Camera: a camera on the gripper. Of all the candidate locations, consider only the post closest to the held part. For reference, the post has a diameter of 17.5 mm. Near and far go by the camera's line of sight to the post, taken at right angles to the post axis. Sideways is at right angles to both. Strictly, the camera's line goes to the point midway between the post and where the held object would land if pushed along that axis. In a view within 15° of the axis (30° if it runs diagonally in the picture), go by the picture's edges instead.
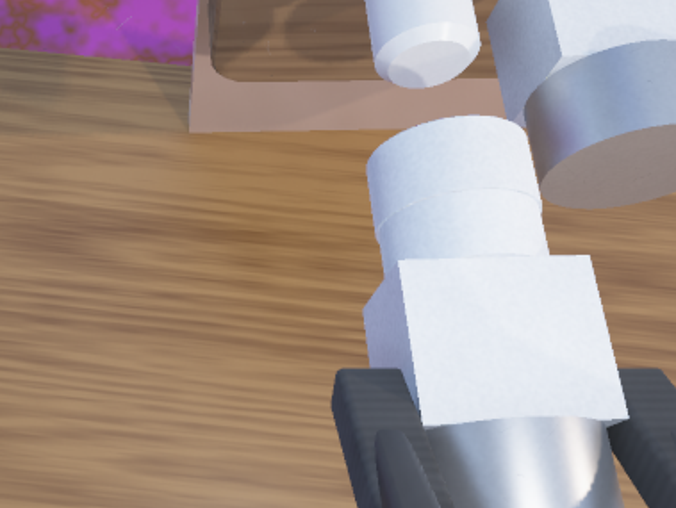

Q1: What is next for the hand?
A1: It's lined up and straight, so guide it straight on.
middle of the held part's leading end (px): (444, 156)
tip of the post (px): (428, 65)
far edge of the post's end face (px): (432, 86)
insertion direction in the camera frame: [-0.03, -0.93, 0.36]
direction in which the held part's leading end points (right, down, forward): [-0.03, -0.93, 0.37]
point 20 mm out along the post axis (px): (446, 168)
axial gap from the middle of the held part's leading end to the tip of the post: 17.8 mm
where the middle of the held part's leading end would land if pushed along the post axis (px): (428, 65)
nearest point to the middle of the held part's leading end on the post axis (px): (444, 156)
